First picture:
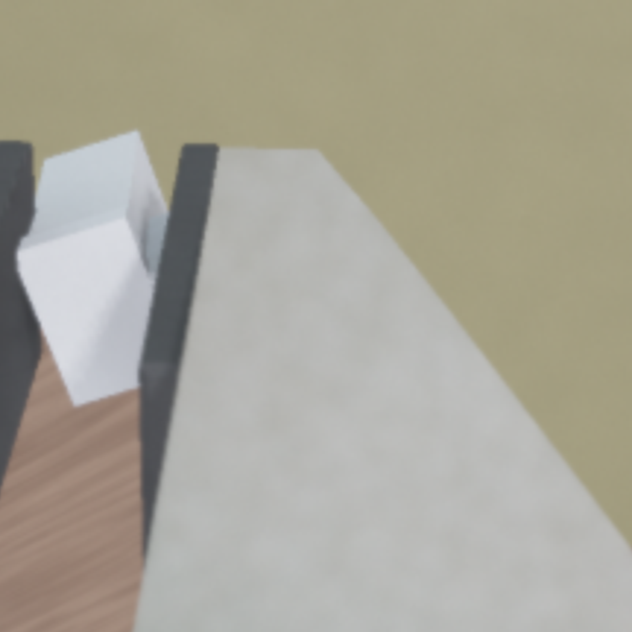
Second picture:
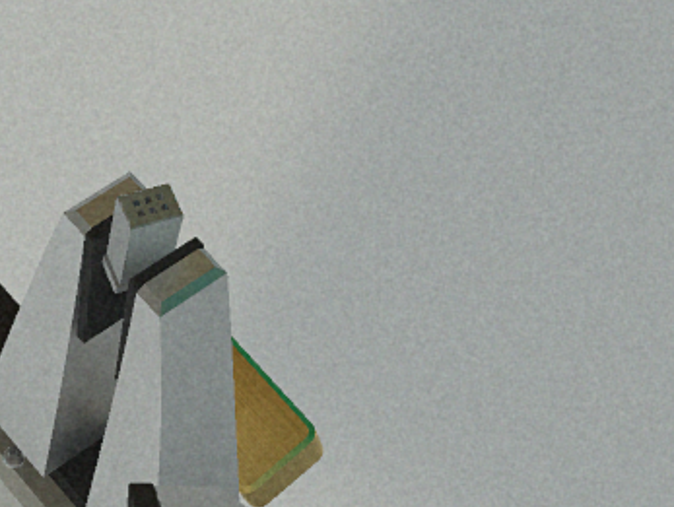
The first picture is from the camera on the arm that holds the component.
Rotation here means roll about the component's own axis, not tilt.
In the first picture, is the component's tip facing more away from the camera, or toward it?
Away
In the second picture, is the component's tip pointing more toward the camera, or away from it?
Toward
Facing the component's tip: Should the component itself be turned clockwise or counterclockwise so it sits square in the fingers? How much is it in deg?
18 degrees counterclockwise
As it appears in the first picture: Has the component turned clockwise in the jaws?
No
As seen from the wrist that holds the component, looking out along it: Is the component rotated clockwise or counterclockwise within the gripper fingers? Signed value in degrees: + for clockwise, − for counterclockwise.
-18
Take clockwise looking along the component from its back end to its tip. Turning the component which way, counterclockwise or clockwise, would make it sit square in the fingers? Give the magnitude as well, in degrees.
18 degrees clockwise
